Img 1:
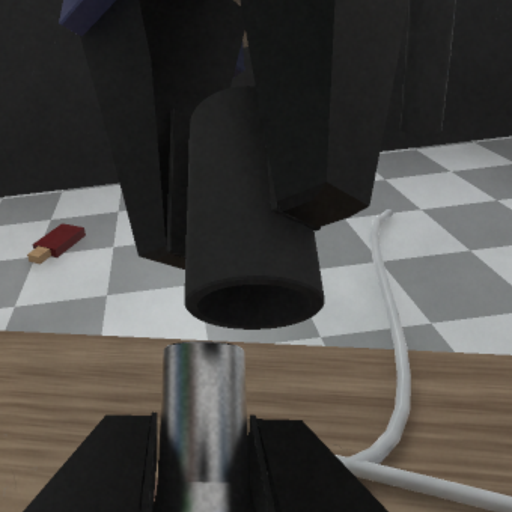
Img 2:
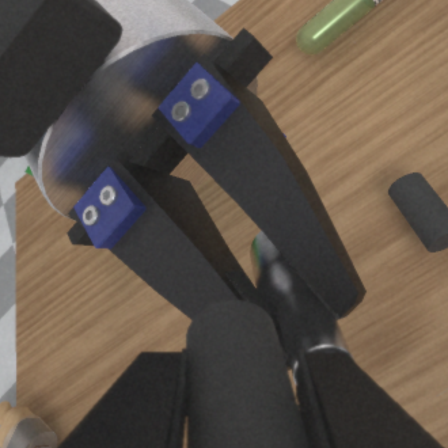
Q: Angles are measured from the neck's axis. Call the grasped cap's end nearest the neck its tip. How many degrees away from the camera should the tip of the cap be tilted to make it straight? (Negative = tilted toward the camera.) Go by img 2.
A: 4°
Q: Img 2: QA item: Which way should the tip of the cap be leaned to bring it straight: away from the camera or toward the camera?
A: The tip should be leaned 4° away from the camera.
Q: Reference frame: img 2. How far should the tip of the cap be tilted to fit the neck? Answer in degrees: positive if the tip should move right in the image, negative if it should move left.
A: +2°
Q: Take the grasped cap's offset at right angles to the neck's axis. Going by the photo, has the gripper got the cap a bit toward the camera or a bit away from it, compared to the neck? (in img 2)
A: A bit toward the camera, 14.3 mm.
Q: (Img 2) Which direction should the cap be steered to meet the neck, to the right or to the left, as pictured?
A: It should be steered to the right.
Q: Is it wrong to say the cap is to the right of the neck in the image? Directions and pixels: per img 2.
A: Yes
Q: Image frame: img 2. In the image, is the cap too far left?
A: Yes
